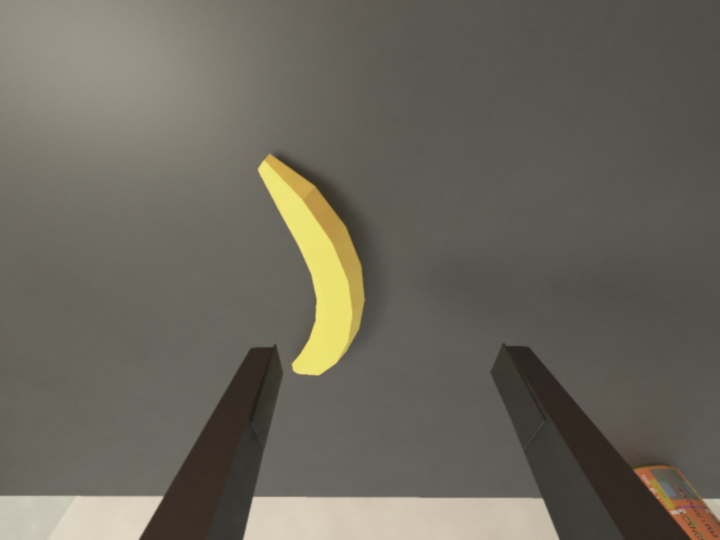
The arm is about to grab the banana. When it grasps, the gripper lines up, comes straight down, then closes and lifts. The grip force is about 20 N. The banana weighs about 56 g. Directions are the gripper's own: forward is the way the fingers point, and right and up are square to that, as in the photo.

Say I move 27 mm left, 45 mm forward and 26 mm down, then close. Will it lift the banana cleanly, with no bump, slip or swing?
No

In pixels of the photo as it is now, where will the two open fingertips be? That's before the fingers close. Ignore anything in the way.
[256, 320] and [397, 319]

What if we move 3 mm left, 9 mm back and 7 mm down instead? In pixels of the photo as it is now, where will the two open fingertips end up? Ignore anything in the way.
[269, 396] and [493, 395]

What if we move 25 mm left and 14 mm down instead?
[217, 383] and [417, 382]

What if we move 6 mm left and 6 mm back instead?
[256, 373] and [483, 372]

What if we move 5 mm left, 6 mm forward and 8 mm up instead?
[265, 328] and [480, 327]

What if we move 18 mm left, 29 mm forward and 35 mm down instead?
[267, 356] and [417, 355]

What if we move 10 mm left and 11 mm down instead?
[257, 378] and [460, 377]
